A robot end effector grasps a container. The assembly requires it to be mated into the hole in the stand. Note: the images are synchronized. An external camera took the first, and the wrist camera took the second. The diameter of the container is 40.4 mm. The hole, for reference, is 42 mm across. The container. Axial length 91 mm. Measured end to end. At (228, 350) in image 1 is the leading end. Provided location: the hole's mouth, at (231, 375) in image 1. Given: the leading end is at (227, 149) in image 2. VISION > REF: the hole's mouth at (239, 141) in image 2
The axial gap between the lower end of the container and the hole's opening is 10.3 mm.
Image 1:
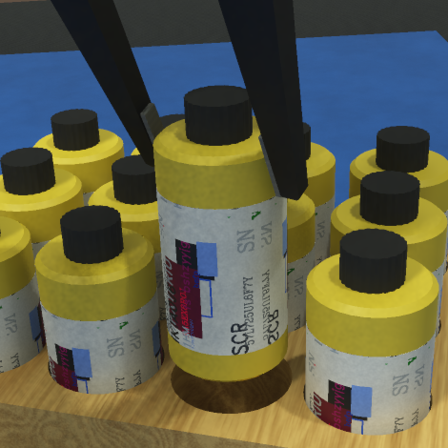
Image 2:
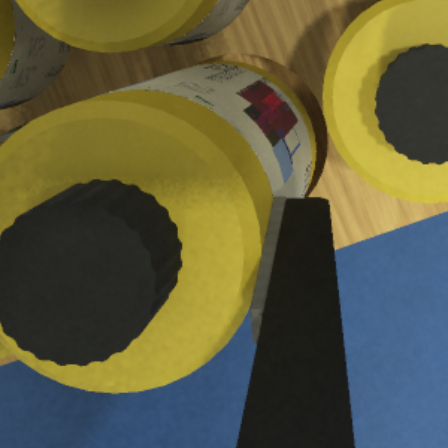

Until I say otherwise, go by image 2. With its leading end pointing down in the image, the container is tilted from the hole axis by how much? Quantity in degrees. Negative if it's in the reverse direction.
0.0
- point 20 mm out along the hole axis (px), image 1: (229, 326)
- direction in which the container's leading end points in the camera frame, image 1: [0.05, 0.89, 0.45]
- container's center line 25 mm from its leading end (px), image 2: (201, 171)
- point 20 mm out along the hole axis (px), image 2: (222, 156)
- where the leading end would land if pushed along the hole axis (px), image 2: (236, 141)
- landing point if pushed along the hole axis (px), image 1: (229, 375)
